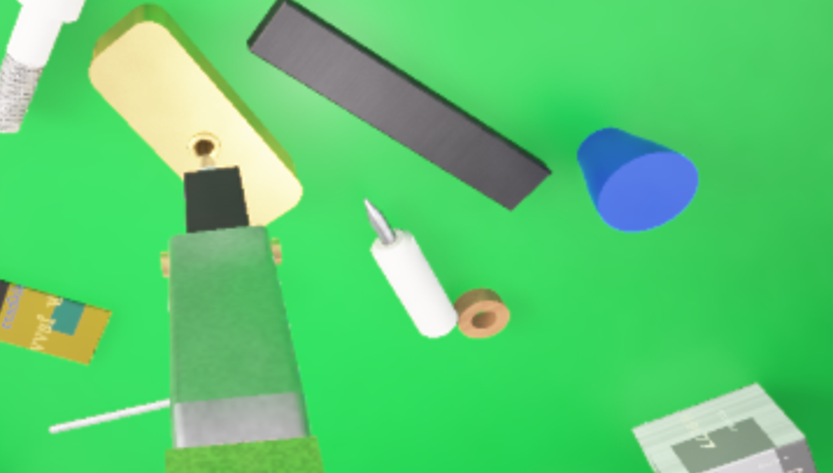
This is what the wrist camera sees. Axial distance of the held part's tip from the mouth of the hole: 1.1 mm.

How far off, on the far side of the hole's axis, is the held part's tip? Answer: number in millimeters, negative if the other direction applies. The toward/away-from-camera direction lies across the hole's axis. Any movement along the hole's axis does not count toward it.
0.8

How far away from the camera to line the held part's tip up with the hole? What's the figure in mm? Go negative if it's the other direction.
-0.8

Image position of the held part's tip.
[206, 153]

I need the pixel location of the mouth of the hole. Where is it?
[204, 149]

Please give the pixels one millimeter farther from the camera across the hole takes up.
3.0

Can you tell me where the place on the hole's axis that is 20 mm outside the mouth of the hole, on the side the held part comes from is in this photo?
[208, 184]

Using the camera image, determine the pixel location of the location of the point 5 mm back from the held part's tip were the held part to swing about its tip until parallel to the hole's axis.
[207, 161]

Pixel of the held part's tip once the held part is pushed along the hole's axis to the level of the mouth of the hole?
[206, 151]
